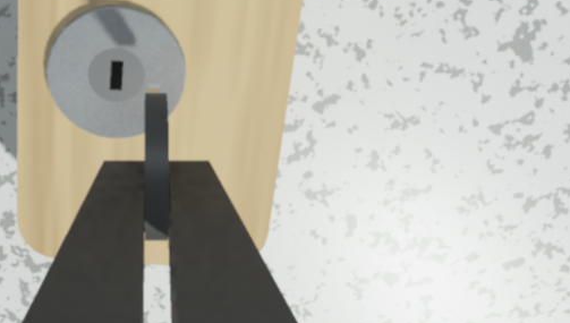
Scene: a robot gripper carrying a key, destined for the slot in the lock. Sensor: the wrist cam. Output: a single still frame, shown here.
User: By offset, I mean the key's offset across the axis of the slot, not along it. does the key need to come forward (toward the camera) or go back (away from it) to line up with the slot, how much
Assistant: back, 1.0 mm
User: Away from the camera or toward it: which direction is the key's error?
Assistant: Toward the camera.
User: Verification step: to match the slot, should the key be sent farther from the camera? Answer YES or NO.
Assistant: YES
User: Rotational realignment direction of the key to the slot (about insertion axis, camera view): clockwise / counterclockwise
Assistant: clockwise
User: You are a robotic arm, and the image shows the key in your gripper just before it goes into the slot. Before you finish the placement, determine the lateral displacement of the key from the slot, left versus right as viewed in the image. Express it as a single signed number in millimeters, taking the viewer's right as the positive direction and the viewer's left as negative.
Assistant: +8.3 mm
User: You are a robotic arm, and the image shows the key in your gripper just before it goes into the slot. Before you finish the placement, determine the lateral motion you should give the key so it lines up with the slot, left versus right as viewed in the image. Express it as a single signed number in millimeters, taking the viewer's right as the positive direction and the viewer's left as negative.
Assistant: -8.3 mm
